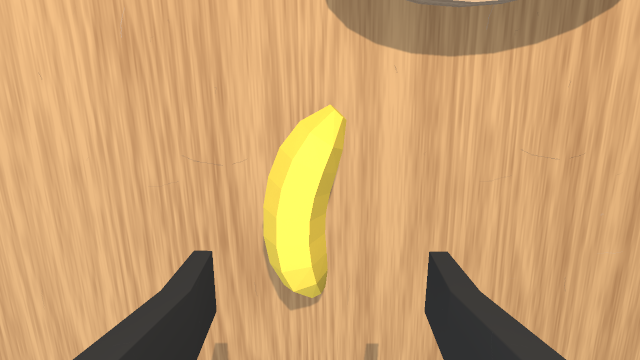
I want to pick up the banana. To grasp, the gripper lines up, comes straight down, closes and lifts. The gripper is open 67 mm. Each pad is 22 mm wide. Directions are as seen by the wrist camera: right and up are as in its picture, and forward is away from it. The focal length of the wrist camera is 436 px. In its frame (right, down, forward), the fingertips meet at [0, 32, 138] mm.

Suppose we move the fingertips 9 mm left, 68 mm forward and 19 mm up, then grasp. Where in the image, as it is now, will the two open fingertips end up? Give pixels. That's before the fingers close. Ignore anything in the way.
[229, 208] and [371, 208]

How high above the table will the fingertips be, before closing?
6 mm

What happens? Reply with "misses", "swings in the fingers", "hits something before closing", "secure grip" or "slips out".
secure grip

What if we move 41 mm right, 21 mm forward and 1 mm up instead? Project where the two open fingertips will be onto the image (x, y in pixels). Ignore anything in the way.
[339, 266] and [524, 266]

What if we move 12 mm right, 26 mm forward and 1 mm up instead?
[263, 262] and [442, 263]

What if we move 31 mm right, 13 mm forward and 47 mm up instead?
[313, 136] and [506, 136]

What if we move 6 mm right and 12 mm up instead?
[233, 244] and [446, 245]

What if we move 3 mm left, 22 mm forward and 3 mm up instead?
[220, 261] and [404, 261]

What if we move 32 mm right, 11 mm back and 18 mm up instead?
[314, 227] and [544, 227]
